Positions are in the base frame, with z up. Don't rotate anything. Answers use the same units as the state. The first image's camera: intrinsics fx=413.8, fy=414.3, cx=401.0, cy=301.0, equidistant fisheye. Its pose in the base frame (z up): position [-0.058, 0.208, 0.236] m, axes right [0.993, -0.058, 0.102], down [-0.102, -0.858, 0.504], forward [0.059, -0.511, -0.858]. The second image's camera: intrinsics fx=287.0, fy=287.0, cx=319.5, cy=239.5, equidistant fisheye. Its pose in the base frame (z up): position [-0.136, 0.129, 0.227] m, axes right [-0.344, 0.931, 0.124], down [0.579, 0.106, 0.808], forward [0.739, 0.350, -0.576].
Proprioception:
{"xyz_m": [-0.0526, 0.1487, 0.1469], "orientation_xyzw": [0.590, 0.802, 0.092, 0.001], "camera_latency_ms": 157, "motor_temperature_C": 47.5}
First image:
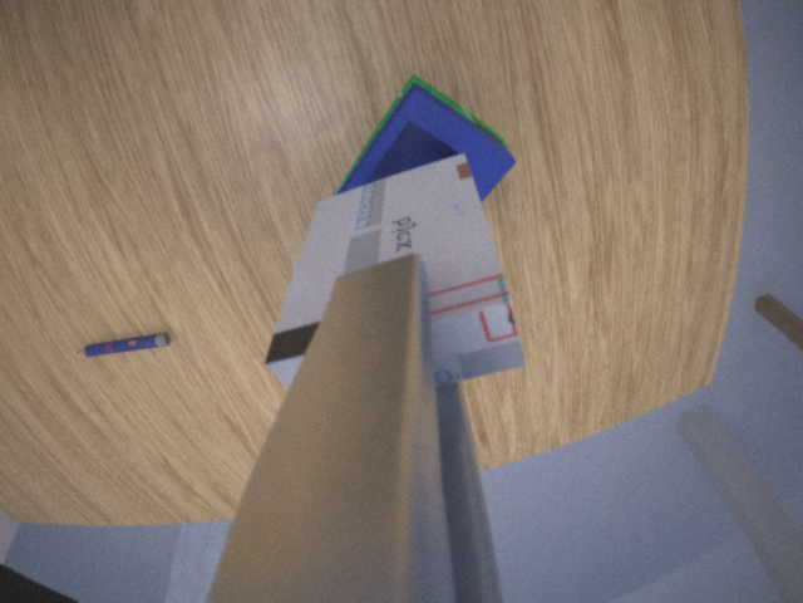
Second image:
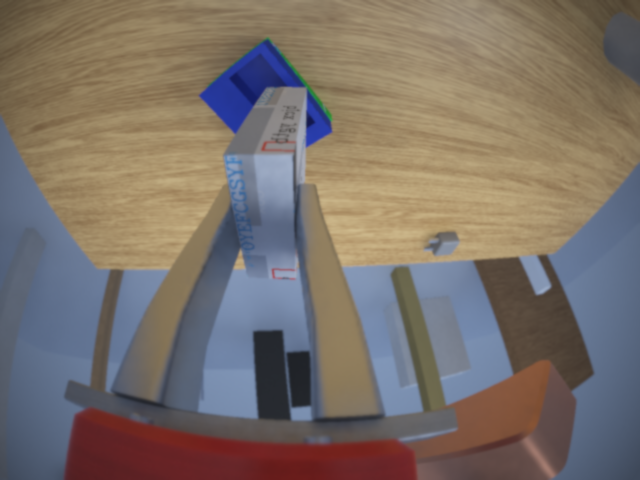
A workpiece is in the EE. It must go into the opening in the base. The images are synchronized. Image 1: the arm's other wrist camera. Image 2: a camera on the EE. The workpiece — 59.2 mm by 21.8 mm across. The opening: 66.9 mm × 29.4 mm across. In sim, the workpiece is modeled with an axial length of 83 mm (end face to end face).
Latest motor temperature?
47.5 C
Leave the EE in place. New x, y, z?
[-0.0526, 0.1487, 0.1469]
